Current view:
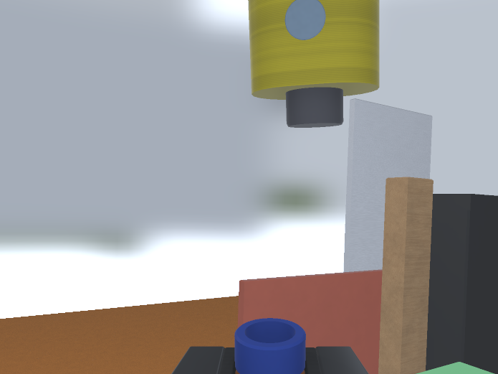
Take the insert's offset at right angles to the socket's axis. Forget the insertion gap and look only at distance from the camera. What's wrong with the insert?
Too close to the camera.
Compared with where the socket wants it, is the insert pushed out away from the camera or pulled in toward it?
Pulled in
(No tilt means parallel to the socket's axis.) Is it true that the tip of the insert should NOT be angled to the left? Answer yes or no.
no
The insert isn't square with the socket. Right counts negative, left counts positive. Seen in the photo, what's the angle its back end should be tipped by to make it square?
-2°
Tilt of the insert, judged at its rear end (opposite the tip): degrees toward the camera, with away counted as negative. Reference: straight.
-3°
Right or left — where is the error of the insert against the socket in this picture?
Right
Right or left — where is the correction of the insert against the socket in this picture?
Left
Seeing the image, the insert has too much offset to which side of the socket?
The right
